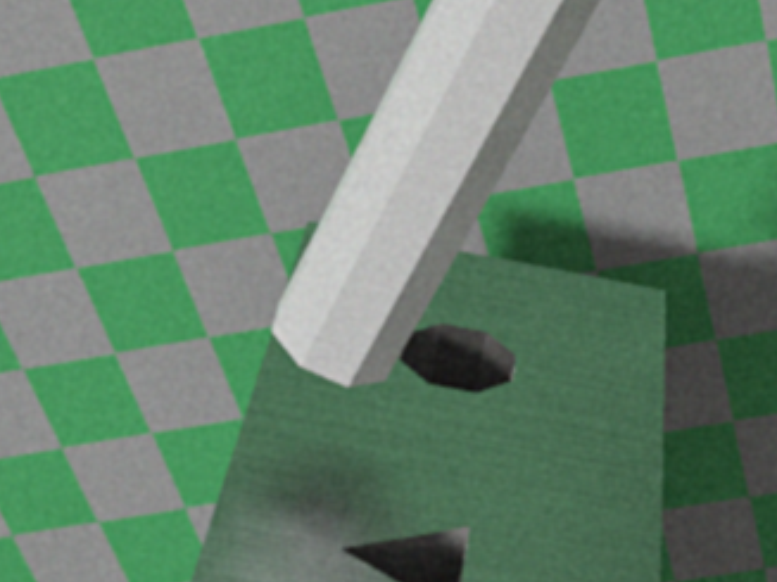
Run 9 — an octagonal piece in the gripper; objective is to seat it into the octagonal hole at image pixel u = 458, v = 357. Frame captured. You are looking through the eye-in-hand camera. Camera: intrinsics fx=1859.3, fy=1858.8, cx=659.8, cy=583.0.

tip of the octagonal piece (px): (332, 342)
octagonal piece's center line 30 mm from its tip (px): (473, 77)
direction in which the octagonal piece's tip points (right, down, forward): [-0.49, 0.66, 0.57]
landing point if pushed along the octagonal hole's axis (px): (321, 423)
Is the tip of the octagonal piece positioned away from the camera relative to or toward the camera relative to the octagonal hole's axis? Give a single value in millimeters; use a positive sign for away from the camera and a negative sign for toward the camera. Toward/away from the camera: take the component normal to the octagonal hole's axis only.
-15.3
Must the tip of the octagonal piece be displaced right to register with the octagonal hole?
yes
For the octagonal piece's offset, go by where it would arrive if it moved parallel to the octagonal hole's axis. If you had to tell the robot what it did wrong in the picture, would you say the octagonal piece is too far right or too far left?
I'd say it's too far left.
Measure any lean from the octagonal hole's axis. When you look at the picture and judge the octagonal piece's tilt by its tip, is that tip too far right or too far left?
The tip is too far left.
